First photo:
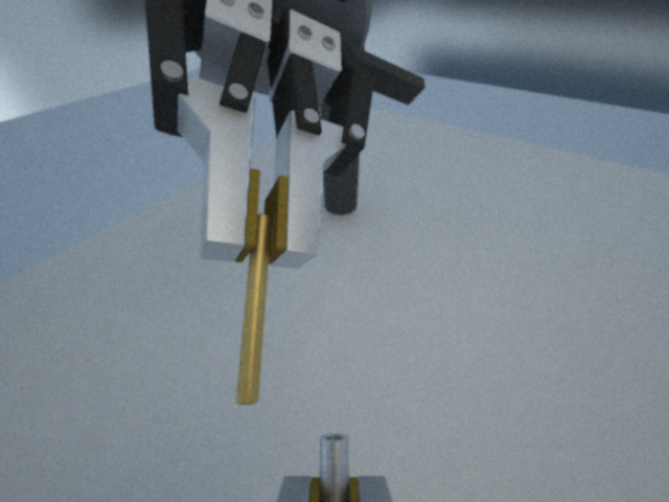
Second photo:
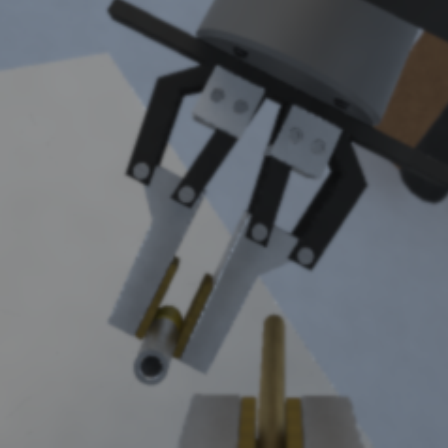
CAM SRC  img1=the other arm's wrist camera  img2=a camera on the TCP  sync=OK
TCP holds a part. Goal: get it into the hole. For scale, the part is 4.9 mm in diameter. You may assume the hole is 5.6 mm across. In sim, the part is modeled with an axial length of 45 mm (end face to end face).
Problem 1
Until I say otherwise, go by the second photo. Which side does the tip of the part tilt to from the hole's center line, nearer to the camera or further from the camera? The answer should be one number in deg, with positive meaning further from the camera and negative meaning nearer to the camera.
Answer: 0
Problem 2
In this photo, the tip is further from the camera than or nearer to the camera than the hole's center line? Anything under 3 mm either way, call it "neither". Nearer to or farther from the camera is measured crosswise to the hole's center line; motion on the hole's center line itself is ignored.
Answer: nearer
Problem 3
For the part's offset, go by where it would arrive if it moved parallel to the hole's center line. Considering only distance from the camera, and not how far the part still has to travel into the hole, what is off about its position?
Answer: It is too close to the camera
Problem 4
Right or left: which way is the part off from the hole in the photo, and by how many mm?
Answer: Right, 27 mm
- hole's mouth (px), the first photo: [334, 437]
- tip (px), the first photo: [247, 403]
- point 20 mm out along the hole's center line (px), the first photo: [334, 367]
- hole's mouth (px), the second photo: [150, 367]
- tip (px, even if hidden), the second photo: [274, 324]
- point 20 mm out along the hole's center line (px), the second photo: [130, 423]
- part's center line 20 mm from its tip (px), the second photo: [272, 380]
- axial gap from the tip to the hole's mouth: 15 mm
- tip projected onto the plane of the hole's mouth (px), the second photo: [274, 292]
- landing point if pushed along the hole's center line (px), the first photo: [241, 482]
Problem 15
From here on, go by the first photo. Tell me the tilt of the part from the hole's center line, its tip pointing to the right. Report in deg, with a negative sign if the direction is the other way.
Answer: -1
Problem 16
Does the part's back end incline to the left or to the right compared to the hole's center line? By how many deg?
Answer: right, 1°
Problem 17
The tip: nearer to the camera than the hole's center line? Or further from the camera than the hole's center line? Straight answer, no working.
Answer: nearer
